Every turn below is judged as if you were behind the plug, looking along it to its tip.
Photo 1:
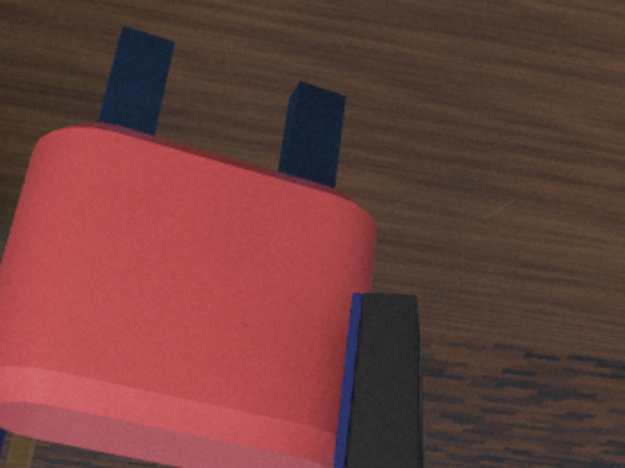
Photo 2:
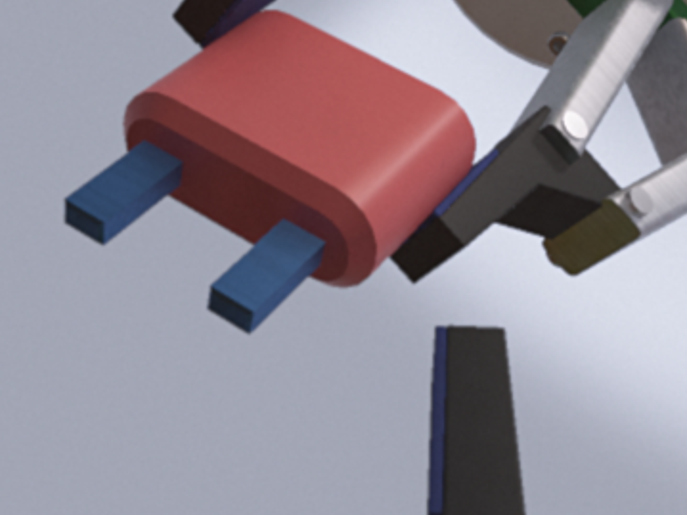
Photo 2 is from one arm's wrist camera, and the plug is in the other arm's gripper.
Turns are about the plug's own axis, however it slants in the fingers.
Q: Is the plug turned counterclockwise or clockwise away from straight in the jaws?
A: clockwise
